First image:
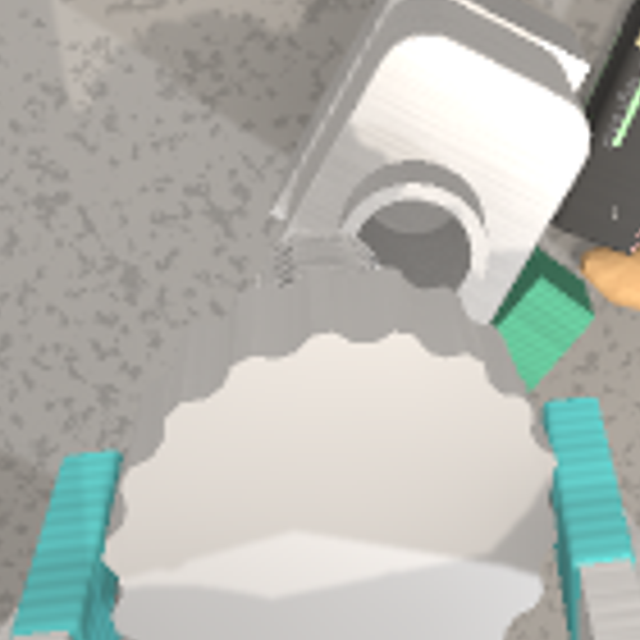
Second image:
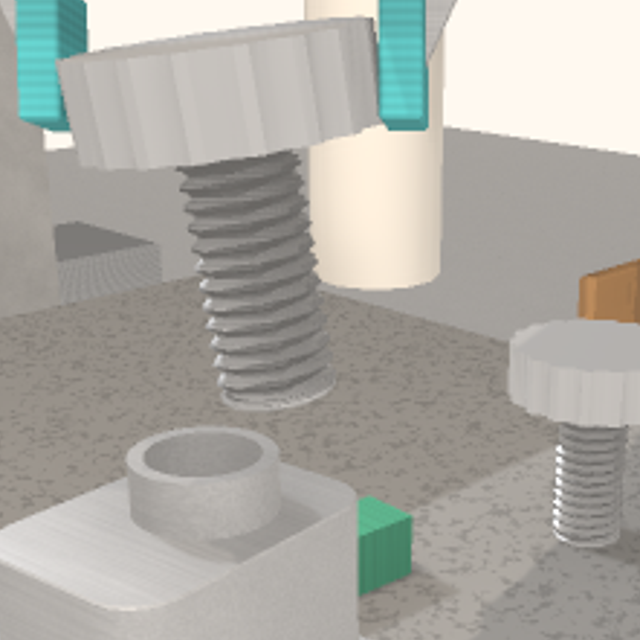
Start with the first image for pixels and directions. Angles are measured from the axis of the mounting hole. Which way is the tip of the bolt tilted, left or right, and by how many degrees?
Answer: Left, 8 degrees

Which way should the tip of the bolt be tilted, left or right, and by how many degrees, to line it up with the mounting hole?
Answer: Right, 8 degrees

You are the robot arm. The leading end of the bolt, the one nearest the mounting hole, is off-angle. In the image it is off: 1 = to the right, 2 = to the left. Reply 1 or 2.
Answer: 2

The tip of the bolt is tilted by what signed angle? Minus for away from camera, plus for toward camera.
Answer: -2°

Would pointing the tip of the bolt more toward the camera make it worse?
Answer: No

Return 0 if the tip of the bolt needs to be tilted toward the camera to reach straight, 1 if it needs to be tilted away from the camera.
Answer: 0

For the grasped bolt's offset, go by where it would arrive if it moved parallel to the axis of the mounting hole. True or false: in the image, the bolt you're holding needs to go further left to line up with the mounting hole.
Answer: False

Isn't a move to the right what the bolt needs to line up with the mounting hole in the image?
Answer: Yes

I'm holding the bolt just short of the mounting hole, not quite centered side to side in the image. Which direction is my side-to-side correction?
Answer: Rightward.
